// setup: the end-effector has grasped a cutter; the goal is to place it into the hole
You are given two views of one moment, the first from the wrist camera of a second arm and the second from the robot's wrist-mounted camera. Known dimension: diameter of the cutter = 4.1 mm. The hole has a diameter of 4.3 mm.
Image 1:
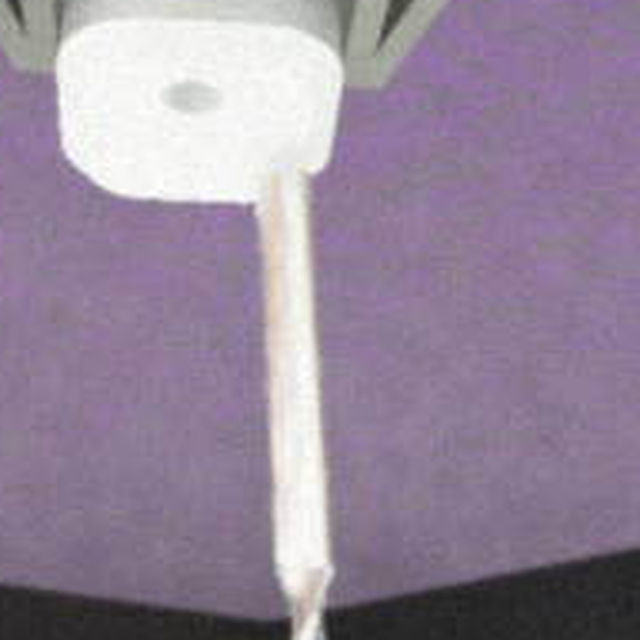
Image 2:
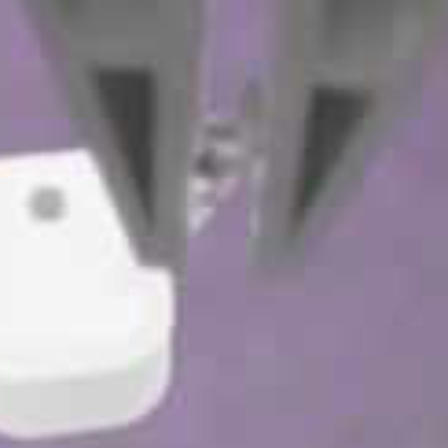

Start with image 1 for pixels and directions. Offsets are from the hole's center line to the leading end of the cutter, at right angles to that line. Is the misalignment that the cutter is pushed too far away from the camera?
Yes
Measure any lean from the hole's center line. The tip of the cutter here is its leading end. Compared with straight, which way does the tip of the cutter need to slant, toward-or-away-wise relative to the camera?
Away from the camera
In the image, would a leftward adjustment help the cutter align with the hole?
Yes
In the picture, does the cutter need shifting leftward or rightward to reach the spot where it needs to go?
It needs shifting leftward.
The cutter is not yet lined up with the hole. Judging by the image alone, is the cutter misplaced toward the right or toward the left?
Toward the right
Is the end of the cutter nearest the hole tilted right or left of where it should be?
left
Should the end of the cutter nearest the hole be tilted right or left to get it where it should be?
right
